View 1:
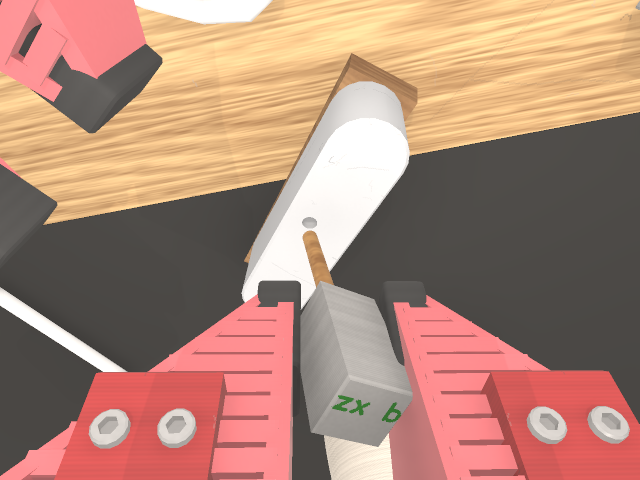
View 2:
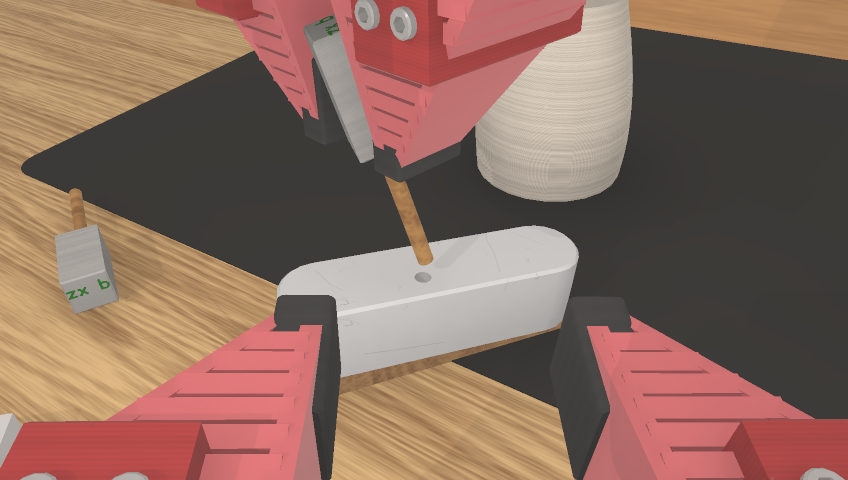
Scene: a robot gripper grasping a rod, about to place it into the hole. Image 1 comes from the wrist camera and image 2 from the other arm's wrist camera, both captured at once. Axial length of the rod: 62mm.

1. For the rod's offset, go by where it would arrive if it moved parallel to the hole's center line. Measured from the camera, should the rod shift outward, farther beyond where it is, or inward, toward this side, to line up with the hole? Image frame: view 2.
Inward

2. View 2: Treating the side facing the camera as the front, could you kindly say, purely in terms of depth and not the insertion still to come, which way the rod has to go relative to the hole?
Toward the front

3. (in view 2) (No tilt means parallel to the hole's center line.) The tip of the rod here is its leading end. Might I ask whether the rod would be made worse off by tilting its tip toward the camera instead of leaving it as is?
No

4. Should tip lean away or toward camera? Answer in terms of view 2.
toward
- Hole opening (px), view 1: [309, 222]
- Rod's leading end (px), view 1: [309, 237]
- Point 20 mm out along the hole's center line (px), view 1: [304, 274]
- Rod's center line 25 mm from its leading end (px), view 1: [325, 286]
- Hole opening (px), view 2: [423, 277]
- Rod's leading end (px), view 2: [425, 259]
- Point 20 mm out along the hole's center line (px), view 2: [427, 211]
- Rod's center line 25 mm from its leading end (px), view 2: [395, 178]
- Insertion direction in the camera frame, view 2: [-0.05, 0.81, 0.59]
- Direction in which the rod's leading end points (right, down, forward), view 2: [0.28, 0.75, 0.60]
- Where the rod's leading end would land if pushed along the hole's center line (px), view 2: [424, 274]
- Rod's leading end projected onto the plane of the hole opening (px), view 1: [311, 225]

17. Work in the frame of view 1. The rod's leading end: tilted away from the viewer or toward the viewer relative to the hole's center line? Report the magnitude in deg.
16° away

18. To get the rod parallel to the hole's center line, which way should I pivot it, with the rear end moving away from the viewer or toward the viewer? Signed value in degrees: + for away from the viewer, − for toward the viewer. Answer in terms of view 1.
16

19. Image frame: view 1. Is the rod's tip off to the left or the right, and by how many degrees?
The left, 11°
